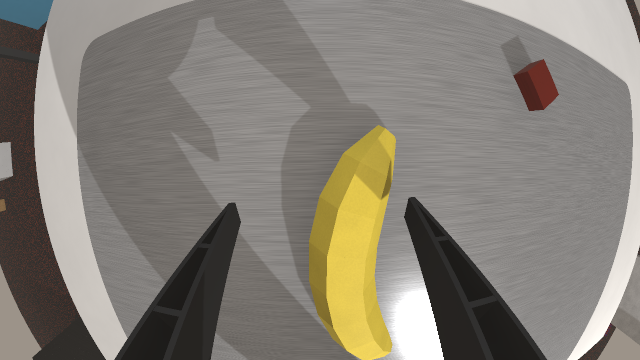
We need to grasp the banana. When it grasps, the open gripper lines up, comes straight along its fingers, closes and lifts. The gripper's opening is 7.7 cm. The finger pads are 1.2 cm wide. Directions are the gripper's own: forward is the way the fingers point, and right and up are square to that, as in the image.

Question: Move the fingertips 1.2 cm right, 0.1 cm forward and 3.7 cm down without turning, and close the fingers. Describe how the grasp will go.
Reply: It's held firmly, and lifts cleanly.

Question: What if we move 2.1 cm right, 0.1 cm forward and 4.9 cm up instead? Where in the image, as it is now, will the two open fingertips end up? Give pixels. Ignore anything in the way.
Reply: [267, 102] and [469, 104]

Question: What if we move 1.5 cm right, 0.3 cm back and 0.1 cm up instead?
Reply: [269, 215] and [438, 207]
